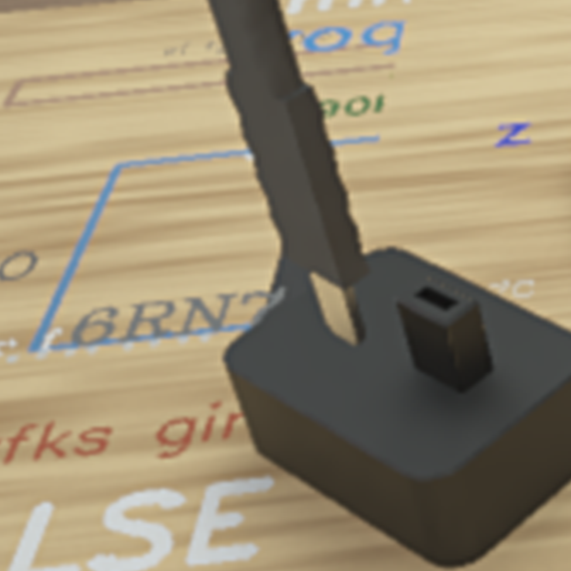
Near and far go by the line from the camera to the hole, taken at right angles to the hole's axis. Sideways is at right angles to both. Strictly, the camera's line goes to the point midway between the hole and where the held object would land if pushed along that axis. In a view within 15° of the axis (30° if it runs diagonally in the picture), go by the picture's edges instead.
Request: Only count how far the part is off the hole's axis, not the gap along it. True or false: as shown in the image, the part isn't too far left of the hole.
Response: False
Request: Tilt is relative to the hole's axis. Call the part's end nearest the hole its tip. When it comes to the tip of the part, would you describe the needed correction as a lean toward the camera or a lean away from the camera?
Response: Toward
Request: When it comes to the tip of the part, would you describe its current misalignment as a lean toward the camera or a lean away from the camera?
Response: Away
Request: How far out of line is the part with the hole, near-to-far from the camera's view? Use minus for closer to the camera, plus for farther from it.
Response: -3 mm
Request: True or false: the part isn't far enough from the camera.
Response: True
